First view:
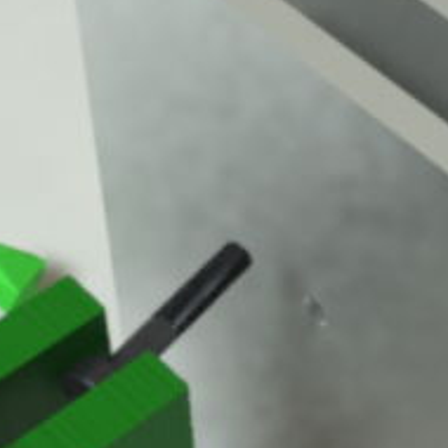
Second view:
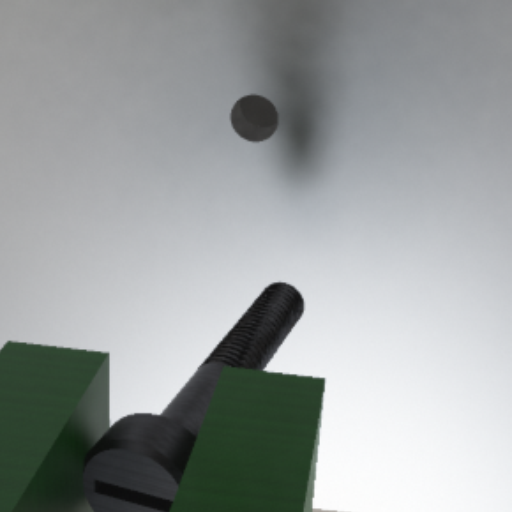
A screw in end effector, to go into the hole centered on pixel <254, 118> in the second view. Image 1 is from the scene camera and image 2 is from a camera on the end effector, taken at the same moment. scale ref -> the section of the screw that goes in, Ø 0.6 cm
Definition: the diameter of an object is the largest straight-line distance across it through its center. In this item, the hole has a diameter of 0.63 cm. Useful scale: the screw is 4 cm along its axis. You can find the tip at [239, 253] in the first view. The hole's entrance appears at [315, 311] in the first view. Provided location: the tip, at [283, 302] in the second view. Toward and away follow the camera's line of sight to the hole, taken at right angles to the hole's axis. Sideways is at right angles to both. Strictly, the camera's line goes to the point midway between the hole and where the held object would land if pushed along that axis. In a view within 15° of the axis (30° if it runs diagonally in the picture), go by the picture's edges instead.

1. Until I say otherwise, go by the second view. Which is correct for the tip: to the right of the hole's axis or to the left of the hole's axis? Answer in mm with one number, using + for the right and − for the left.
+12.3

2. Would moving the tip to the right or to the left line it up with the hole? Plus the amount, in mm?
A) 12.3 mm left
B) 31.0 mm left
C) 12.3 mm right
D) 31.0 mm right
A

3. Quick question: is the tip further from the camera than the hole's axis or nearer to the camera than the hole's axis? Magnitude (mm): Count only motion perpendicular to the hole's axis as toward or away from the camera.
17.1 mm further

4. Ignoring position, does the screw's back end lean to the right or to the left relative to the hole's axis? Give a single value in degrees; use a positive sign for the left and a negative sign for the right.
+11.0

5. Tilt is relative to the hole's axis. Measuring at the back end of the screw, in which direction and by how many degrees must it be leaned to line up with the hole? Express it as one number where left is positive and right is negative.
-11.0°

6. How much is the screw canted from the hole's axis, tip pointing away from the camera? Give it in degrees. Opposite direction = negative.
-6.0

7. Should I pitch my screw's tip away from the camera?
Yes.
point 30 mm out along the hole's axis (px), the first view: [188, 402]
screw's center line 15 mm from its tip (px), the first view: [185, 307]
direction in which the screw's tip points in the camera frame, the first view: [0.54, -0.58, 0.61]
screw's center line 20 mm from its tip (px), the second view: [220, 383]
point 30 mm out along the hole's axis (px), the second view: [207, 195]
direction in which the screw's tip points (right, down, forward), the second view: [0.28, -0.41, 0.87]
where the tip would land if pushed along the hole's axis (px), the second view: [294, 264]
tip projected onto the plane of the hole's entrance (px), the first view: [290, 219]

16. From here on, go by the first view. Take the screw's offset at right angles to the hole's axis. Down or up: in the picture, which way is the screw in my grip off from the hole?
up

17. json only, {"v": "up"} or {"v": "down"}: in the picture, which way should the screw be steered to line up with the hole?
{"v": "down"}

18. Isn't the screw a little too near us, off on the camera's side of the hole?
Yes

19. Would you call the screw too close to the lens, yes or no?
Yes

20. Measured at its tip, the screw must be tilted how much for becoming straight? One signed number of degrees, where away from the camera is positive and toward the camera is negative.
-8.6°

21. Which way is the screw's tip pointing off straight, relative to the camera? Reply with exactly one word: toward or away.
away
